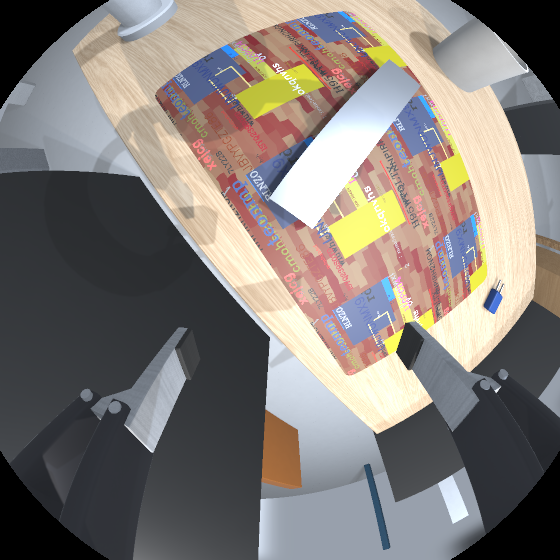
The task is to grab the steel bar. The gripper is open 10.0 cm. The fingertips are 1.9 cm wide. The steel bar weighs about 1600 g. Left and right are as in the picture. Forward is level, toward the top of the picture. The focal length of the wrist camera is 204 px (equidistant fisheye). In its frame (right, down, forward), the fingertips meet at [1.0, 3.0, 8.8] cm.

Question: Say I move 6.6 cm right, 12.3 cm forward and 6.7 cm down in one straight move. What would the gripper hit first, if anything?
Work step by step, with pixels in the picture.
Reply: Path of the gripper's tip: [303, 346] to [383, 131]
Height above the table: 11.0 cm to 4.3 cm
Nothing is in the way.
Answer: Nothing

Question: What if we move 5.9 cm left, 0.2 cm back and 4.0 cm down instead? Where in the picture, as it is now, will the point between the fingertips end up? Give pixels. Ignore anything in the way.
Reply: [205, 307]

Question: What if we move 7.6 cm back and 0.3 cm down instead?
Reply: [295, 424]

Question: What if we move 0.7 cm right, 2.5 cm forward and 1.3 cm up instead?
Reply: [331, 313]

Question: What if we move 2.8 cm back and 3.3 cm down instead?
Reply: [295, 348]

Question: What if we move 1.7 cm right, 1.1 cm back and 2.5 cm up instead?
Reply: [348, 402]

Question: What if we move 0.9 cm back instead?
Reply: [302, 361]

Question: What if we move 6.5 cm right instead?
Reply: [421, 335]

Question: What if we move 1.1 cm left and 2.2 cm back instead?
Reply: [279, 379]
